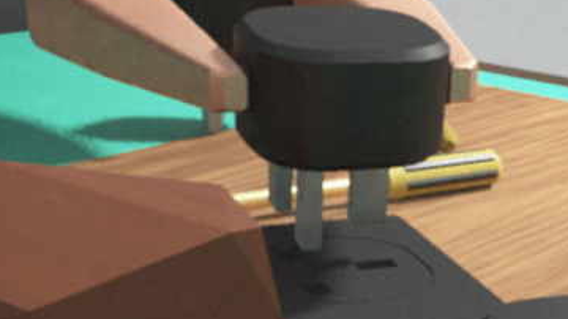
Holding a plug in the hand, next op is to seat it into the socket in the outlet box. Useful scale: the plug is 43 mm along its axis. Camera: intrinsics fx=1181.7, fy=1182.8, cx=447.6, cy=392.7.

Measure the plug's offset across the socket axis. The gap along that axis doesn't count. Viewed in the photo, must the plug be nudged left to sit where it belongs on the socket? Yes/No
No
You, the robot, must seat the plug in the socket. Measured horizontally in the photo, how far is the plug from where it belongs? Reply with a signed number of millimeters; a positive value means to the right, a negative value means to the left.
-2.0 mm
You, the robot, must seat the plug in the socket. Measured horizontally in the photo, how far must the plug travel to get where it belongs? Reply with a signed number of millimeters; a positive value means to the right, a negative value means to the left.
+2.0 mm
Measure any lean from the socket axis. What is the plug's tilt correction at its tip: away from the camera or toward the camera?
The tip needs 5.3° toward the camera.
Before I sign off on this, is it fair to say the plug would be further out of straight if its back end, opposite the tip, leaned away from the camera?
No
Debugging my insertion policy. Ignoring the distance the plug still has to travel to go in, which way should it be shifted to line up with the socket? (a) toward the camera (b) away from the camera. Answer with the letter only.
a
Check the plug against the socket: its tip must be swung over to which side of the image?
Right
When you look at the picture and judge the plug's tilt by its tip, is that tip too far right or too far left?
The tip is too far left.
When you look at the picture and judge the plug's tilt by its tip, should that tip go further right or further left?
The tip should go further right.
